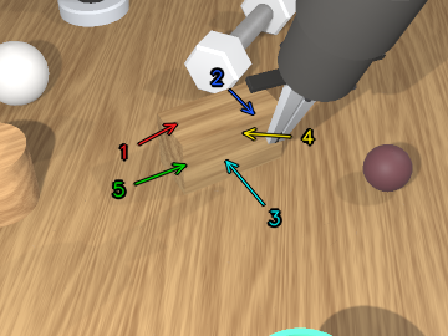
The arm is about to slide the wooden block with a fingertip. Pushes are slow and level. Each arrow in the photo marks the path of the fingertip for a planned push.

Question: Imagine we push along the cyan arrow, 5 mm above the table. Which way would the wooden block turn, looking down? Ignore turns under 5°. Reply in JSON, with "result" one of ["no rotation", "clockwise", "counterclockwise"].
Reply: {"result": "no rotation"}
